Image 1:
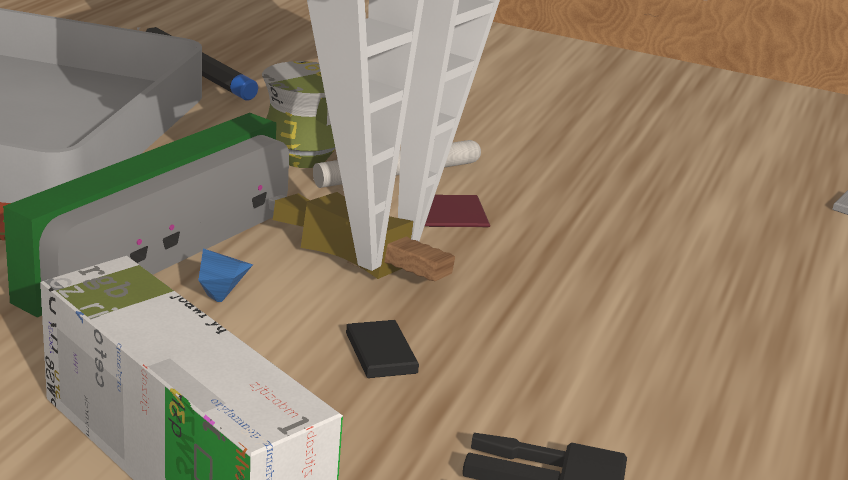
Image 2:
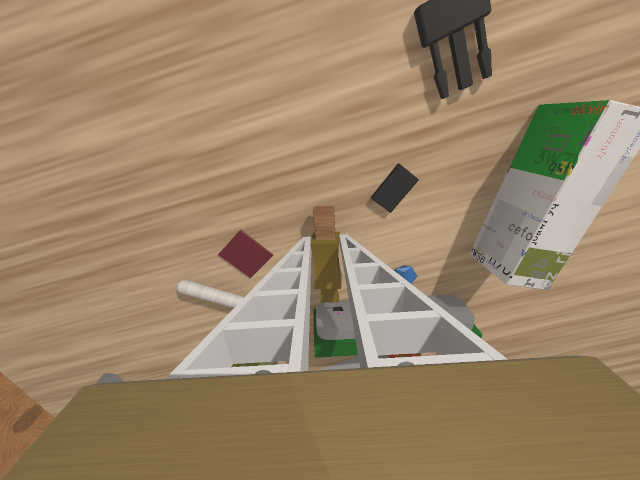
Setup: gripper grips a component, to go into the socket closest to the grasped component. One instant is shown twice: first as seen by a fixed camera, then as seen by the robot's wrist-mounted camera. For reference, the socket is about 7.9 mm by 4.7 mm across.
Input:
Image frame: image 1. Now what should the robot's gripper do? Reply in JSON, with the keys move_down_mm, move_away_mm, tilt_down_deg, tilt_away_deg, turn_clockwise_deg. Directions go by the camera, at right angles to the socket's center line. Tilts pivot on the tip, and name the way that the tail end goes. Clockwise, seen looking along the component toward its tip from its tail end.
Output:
{"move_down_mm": 1.6, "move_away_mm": -5.4, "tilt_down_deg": 1, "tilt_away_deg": -2, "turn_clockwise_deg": -8}
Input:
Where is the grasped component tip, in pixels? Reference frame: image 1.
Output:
(274, 202)
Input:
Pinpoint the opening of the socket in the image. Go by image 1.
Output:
(259, 200)
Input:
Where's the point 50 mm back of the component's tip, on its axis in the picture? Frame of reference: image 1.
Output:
(388, 246)
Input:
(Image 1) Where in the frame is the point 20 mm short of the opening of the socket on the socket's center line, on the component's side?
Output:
(302, 218)
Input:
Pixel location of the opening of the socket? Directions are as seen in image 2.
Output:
(337, 308)
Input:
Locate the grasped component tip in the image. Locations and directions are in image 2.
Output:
(330, 305)
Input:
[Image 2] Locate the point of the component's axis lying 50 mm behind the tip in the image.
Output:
(325, 242)
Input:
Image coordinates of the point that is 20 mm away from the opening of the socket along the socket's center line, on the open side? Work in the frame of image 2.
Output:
(337, 285)
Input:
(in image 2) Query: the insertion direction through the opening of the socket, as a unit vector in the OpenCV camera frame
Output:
[0.04, 0.91, 0.42]
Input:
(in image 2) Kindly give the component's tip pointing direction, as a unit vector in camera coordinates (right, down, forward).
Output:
[0.07, 0.90, 0.42]
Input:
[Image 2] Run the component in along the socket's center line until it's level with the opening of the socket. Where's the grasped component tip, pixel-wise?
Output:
(330, 307)
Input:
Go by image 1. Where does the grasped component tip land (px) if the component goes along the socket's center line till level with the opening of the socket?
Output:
(269, 199)
